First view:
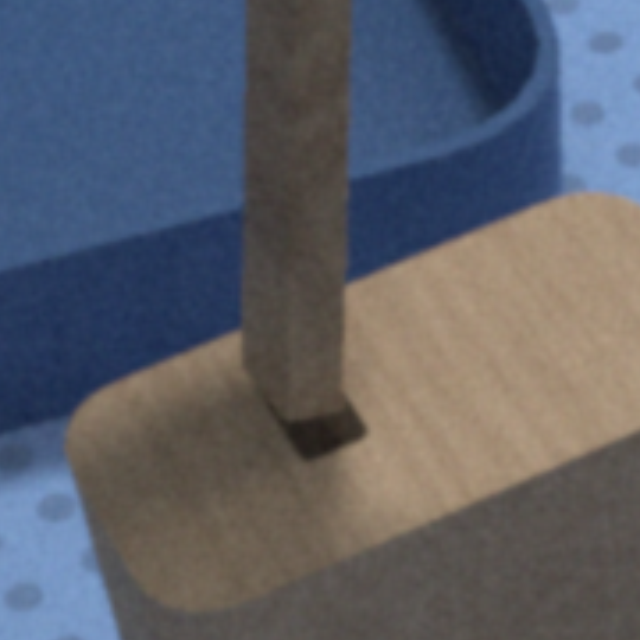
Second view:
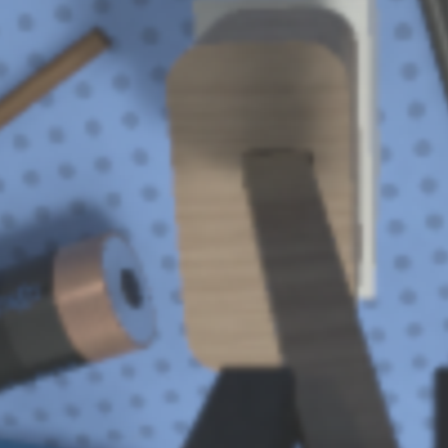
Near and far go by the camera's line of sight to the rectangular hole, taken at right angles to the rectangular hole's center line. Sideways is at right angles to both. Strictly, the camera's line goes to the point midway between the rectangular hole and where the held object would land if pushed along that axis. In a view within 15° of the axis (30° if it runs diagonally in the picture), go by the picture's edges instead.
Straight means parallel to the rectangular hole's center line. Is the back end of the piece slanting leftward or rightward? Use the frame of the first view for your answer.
It slants rightward.
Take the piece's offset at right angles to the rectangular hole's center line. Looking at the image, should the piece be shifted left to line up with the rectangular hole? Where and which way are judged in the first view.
No
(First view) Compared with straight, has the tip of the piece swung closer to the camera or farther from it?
closer
